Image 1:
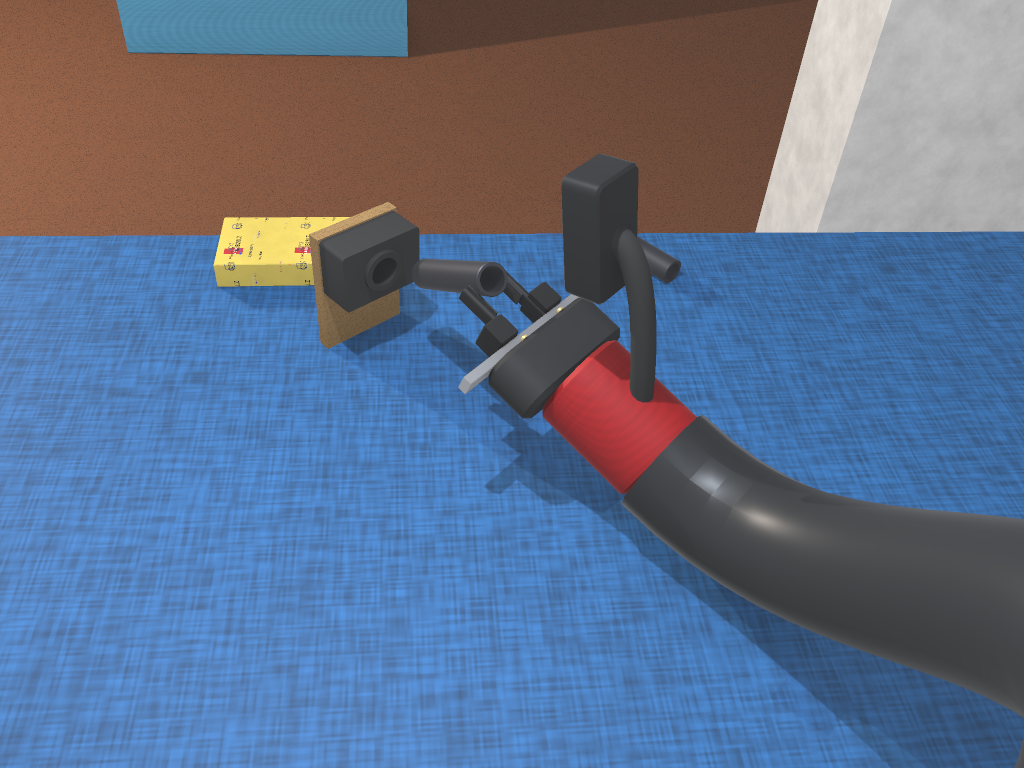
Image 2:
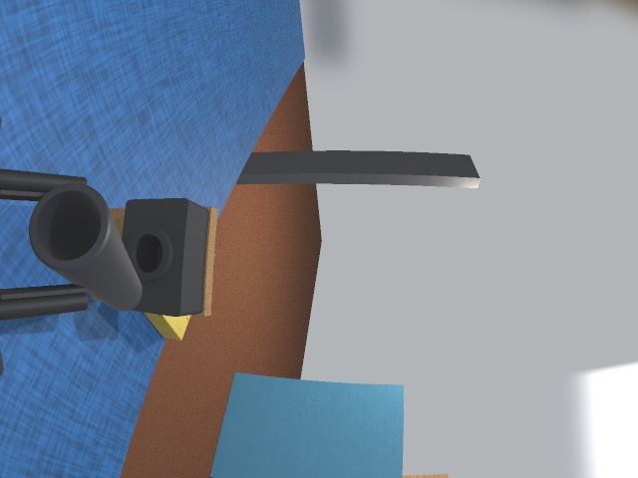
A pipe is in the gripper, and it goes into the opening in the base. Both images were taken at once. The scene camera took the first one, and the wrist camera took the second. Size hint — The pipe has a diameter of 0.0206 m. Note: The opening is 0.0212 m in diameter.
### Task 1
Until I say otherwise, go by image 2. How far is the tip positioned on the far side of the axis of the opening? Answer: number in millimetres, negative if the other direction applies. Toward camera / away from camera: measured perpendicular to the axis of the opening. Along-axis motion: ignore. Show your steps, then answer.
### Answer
Image 2: tip at [122, 290], opening at [147, 253]
Image 1: tip at [425, 273], opening at [384, 271]
Let g be the gap along the axis, d the offset away from image 2's camera, and s the offset downward in image 2
s ≈ 20.5 mm
In image 2 it looks 10.0 mm out along the axis: 0.59 g + 0.8 d - 0.07 s = 10.0
In image 1 it looks -15.7 mm across the axis (down is positive): 0.63 d - 0.78 s = -15.7
Solving: g = 18.8 mm, d = 0.5 mm
Final answer: 0.5
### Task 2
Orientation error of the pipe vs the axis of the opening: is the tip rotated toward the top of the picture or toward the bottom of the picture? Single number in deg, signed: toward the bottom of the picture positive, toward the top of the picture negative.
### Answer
11
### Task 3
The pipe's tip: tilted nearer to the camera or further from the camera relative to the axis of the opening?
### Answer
Further
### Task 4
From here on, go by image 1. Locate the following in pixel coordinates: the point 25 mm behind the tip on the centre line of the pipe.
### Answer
[440, 275]
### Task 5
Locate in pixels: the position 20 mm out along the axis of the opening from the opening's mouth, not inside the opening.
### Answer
[403, 285]
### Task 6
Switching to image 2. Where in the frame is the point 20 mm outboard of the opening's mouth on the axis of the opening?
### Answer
[124, 249]
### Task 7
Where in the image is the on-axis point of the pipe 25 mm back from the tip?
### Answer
[115, 282]
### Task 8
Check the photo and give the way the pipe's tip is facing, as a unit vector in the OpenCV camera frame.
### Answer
[-0.41, 0.28, 0.87]
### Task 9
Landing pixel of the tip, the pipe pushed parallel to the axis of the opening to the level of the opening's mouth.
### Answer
[144, 290]
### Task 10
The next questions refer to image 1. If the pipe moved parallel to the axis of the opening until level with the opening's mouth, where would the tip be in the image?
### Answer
[408, 261]
